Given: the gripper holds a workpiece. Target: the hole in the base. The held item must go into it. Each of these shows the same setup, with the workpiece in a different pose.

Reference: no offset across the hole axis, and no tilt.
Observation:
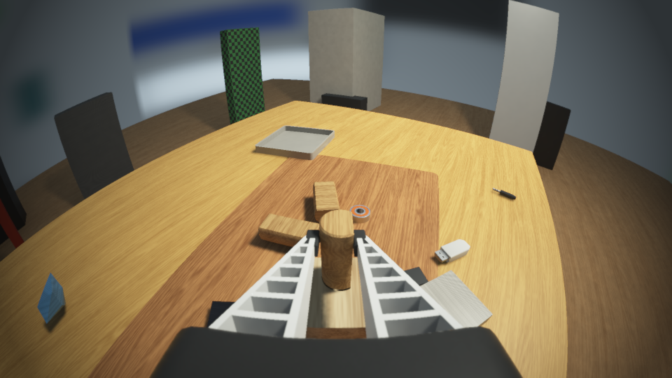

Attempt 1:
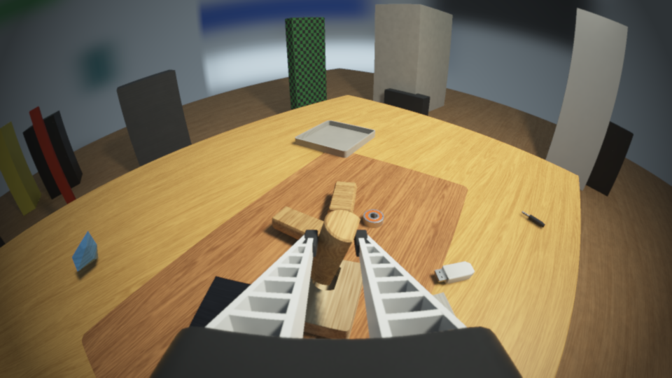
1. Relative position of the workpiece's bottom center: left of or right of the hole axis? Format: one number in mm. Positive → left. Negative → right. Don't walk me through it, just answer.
3.2
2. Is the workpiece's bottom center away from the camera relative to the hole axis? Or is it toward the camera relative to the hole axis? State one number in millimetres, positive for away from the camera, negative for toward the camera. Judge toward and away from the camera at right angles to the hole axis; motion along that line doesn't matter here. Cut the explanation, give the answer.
-2.8
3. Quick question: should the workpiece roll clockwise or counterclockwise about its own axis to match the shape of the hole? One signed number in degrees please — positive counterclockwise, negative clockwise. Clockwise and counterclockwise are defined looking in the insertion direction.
2.1

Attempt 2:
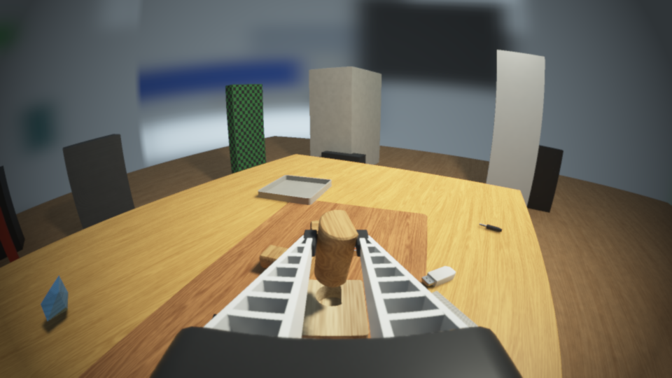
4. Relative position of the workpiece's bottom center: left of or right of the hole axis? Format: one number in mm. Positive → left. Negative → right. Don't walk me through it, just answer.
0.2
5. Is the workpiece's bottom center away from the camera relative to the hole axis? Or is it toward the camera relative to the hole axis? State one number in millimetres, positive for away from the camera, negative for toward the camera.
-4.3
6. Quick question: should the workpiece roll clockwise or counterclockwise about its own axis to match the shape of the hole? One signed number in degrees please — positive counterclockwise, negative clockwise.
-20.1

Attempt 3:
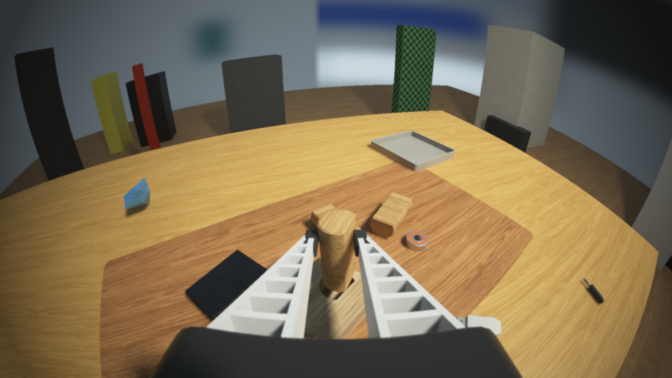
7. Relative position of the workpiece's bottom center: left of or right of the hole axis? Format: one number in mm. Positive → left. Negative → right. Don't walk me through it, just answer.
-2.8
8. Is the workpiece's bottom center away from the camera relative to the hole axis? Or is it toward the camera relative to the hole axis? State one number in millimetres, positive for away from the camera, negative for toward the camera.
4.1
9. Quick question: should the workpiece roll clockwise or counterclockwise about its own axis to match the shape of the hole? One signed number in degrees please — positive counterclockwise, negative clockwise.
-17.0

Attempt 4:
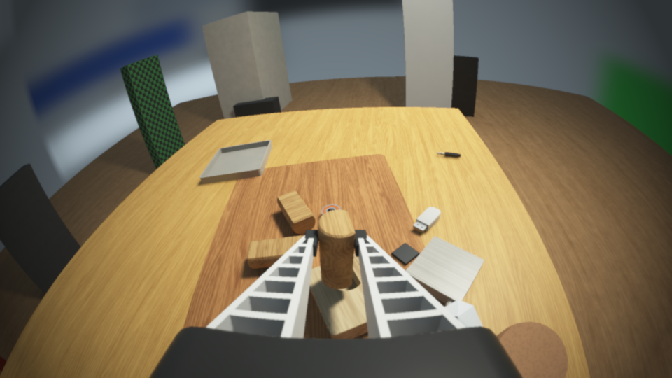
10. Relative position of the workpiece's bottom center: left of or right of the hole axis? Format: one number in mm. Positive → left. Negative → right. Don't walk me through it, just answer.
6.5
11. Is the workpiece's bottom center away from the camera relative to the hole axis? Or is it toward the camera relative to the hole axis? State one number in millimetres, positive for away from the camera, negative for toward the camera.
-6.9
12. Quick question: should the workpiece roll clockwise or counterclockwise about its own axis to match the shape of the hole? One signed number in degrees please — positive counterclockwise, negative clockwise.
11.4

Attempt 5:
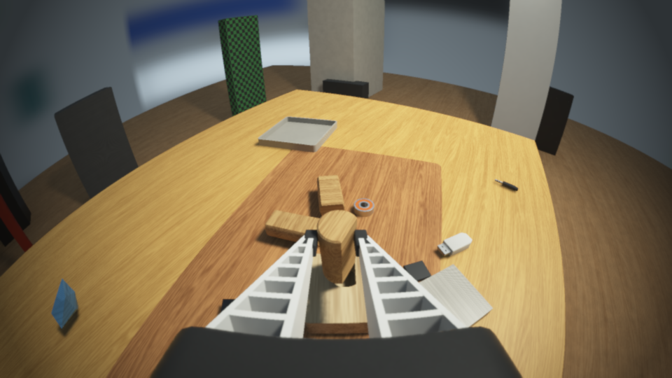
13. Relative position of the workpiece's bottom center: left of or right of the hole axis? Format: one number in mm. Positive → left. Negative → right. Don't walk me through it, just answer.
4.6
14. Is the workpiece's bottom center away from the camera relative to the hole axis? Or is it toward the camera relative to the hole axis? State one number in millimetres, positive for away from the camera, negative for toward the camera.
0.1
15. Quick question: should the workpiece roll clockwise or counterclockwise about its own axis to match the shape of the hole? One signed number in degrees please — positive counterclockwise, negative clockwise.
28.3

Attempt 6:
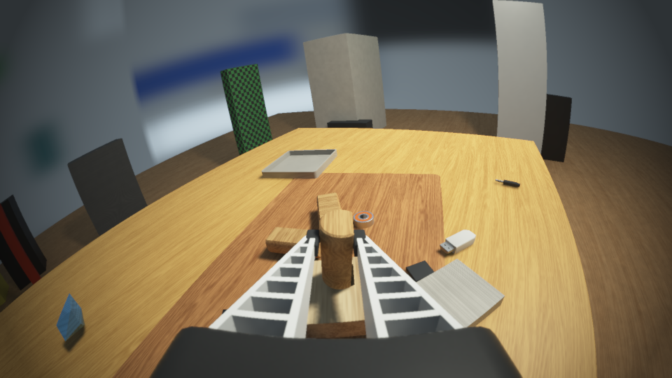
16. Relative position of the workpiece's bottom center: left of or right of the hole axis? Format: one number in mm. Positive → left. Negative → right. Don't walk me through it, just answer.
3.5
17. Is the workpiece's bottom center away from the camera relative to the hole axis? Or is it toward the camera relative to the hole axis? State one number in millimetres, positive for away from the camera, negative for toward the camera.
-2.8
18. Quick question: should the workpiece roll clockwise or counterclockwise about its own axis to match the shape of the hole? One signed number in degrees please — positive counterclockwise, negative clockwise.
0.5

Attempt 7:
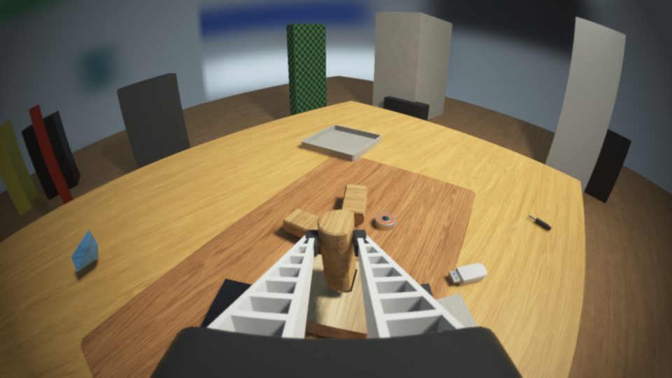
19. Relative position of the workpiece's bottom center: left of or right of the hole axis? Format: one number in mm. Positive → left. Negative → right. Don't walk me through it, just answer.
1.7
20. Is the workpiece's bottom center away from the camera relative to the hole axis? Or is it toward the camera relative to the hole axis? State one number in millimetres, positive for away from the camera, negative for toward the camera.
-6.4
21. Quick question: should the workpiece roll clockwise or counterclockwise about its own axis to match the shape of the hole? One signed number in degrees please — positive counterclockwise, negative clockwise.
-0.7
